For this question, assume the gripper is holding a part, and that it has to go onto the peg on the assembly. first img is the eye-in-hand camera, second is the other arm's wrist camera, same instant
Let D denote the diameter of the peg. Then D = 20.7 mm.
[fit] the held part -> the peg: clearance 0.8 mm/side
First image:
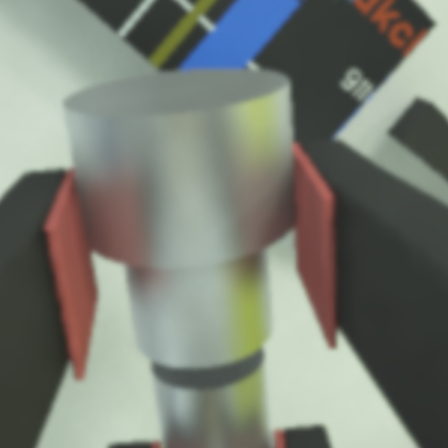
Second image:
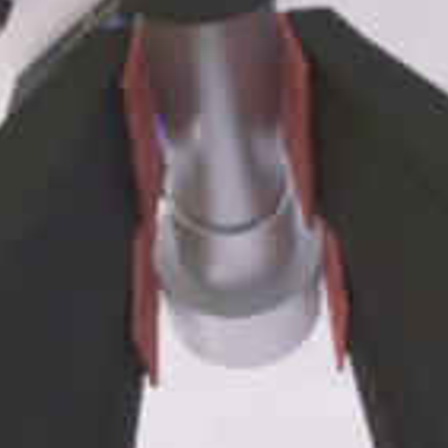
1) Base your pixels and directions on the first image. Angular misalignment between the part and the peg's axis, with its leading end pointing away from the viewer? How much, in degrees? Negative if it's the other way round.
0

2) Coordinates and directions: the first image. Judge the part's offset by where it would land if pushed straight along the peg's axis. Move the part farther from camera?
No

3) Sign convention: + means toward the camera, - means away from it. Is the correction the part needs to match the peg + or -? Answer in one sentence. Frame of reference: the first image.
The correction is +.
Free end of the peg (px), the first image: (207, 357)
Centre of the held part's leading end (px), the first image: (204, 331)
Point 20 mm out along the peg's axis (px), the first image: (196, 255)
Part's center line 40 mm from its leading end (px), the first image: (179, 114)
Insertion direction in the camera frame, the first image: [0.08, 0.92, 0.38]
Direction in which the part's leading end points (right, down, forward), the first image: [0.08, 0.92, 0.38]
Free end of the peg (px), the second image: (228, 178)
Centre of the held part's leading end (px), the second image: (229, 179)
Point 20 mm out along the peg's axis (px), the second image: (235, 238)
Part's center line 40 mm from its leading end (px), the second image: (243, 286)
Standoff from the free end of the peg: 3.8 mm
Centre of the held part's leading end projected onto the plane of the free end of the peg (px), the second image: (227, 167)
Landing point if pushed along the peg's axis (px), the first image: (206, 350)

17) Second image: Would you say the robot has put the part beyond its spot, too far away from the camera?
Yes

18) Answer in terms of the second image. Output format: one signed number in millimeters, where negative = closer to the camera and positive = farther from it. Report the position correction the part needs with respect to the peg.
-2.7
